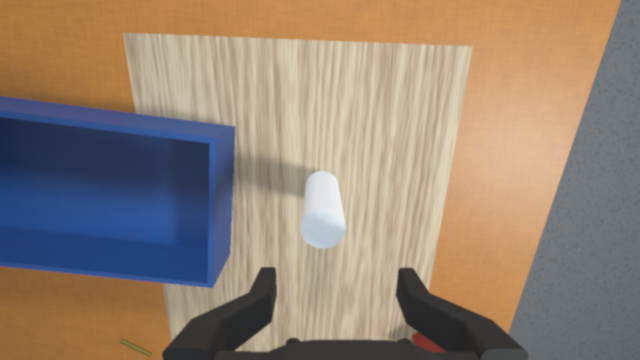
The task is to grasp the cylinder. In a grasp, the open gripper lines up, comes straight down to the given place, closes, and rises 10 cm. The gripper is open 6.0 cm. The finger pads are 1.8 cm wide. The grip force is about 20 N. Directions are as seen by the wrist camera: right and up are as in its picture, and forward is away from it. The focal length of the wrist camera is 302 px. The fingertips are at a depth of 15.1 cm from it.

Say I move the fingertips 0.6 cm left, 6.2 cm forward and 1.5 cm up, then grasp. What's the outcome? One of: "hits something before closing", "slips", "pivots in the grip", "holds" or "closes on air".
slips
